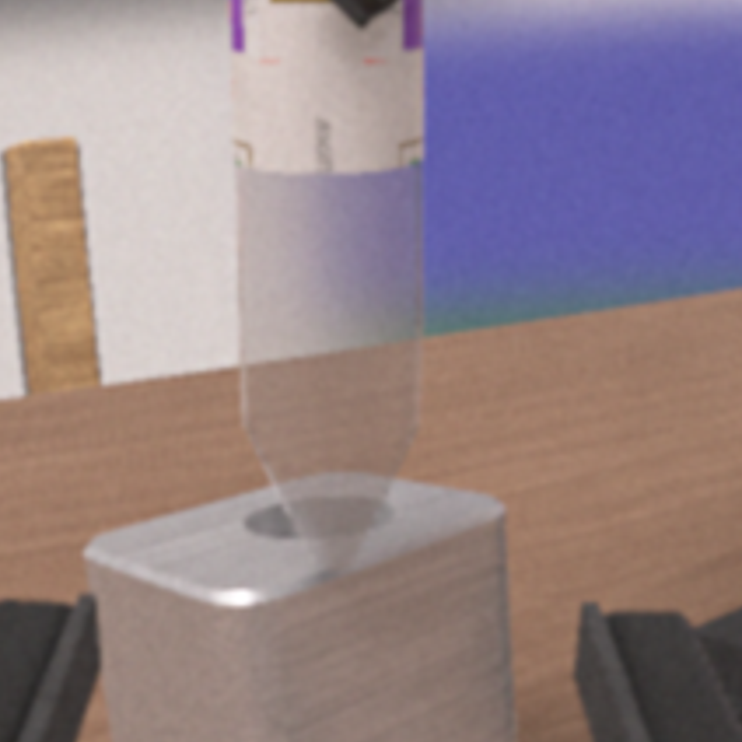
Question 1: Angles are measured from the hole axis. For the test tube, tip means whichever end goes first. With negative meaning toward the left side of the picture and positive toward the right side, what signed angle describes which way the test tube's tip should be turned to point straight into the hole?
+4°

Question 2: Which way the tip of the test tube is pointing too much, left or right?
It points too much to the left.

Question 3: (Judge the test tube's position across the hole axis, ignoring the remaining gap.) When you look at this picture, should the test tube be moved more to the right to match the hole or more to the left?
left

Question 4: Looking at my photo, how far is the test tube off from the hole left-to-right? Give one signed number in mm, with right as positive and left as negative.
+2 mm

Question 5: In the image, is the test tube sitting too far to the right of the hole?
Yes

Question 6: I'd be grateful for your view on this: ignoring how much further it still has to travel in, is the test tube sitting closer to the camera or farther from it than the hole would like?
closer

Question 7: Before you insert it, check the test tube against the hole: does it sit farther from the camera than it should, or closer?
Closer

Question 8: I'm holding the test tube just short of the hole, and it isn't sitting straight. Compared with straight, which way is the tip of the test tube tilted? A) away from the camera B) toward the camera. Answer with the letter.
A
